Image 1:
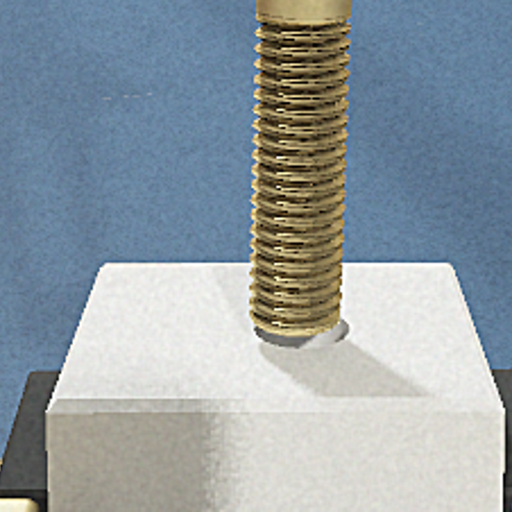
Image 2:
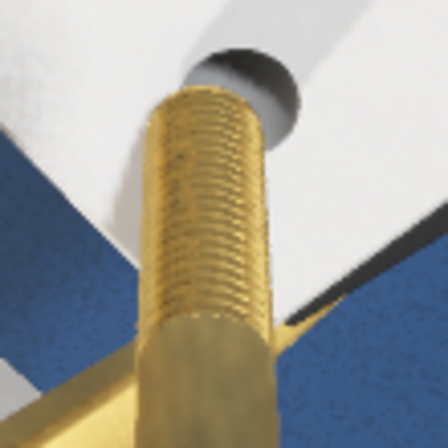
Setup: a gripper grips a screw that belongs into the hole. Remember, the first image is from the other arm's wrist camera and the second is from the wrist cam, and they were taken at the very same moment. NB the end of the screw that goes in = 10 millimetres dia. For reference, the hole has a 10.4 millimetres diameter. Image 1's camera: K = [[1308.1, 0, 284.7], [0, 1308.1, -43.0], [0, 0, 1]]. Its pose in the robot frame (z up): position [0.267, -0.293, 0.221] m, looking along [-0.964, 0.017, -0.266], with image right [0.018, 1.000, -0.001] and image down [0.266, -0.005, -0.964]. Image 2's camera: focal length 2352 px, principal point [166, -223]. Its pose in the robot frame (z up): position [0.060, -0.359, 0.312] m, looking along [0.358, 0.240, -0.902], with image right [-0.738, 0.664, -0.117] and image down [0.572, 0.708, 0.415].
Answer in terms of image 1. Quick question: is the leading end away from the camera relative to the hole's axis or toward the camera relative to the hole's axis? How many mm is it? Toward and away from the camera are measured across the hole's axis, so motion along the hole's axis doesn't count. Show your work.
Image 1: leading end at [294, 317], hole at [301, 328]
Image 2: leading end at [204, 134], hole at [239, 104]
Let g be the gap along the axis, d the offset away from image 1's camera, and s the offset to the right in image 1
s ≈ -0.7 mm
In image 1 it looks 1.0 mm out along the axis: 0.92 g + 0.39 d = 1.0
In image 2 it looks -3.0 mm across the axis (right is positive): 0.79 d + 0.61 s = -3.0
Solving: g = 2.5 mm, d = -3.3 mm
Answer: Toward, 3.3 mm

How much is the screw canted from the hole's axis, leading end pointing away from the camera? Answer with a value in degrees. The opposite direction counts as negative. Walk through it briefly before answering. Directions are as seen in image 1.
If it were straight, the screw would be seen about 67° from end-on
It's seen about 66° from end-on
Its rear end leans 67 - 66 = 1° toward the camera, so its leading end points away from the camera
Answer: +1

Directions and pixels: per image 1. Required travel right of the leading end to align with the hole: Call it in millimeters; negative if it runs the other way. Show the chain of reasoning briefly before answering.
Leading end at [294, 317], hole at [301, 328]
Gap along the axis ≈ 2.5 mm
Pushed straight in, it lands at [295, 340]
Its miss has a component of 6.9 px left
Scale that way ≈ 9.39 px/mm
Offset = 6.9 / 9.39 = 0.7 mm
Answer: +0.7

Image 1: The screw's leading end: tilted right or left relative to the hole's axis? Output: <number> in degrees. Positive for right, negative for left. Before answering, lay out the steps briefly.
Leading end at [294, 317]
30 mm back along its center line: [302, 38]
If it were straight, that would be at [294, 36]
The difference has a component of 8.6 px right
At about 9.82 px/mm, that's 8.6 / 9.82 = 0.9 mm
Its rear end leans asin(0.9 / 30) = 2° that way, so its leading end points left
Answer: -2
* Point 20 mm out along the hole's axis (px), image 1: [301, 147]
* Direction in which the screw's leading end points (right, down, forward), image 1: [-0.03, 0.99, 0.15]
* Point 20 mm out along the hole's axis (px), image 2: [244, 225]
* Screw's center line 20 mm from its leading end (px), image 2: [205, 269]
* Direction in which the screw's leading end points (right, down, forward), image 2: [0.01, -0.36, 0.93]
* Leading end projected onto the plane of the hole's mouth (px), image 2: [203, 120]

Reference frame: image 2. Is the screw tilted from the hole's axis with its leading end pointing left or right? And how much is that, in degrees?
0°

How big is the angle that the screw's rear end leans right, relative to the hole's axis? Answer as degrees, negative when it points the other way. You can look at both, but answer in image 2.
0

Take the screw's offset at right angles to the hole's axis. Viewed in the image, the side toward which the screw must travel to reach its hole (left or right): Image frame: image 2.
Right

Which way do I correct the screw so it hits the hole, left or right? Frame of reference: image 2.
right

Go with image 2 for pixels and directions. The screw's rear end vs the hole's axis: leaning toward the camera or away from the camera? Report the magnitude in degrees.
Away, 2°

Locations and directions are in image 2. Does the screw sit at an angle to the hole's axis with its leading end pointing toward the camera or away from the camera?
Toward
